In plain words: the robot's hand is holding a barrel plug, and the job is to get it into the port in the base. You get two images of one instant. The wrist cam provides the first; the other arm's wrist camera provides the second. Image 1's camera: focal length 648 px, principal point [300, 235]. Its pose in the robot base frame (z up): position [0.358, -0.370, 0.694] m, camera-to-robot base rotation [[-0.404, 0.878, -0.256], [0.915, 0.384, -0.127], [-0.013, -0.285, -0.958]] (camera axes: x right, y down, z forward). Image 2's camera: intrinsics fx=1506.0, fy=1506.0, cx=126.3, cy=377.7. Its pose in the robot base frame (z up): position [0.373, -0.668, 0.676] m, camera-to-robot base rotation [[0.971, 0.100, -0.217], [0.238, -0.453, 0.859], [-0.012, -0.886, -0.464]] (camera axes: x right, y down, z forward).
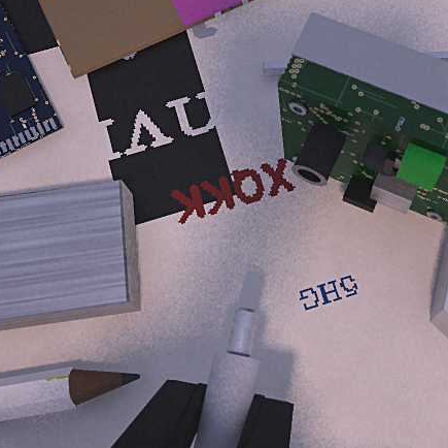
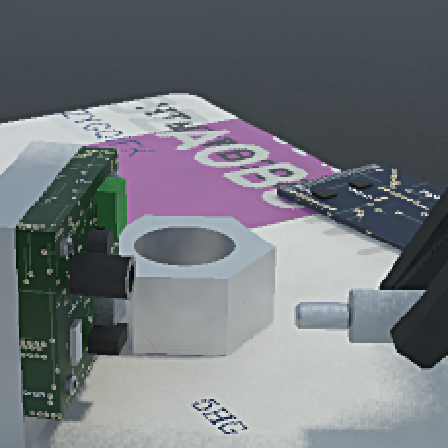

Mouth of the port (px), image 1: [309, 175]
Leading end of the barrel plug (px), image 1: [247, 309]
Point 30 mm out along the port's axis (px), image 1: [255, 289]
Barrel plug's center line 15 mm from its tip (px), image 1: [233, 374]
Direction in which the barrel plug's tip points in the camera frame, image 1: [0.18, -0.95, 0.27]
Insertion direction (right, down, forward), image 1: [0.40, -0.88, 0.26]
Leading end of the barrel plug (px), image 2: [295, 315]
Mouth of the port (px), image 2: [131, 278]
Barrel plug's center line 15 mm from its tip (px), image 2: [370, 316]
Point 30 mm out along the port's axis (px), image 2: [276, 291]
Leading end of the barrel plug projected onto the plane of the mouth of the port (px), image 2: [130, 300]
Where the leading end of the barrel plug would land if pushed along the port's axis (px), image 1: [307, 182]
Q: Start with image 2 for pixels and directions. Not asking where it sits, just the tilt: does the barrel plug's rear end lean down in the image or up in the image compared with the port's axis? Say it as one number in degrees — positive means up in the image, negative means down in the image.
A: 5.0
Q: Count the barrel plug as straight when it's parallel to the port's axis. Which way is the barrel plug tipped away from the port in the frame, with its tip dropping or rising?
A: dropping
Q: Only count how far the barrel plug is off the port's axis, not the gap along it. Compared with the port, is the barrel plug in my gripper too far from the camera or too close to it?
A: It's too far from the camera.
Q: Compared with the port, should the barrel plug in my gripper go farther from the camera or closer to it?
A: It should go closer to the camera.
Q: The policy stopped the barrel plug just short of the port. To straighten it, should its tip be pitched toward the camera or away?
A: Its tip should be pitched away from the camera.
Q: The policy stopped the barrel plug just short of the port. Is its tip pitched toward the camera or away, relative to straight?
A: Its tip is pitched toward the camera.
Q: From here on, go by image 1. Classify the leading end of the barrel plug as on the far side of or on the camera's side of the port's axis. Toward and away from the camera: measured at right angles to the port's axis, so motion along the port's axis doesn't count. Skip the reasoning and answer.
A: Far side
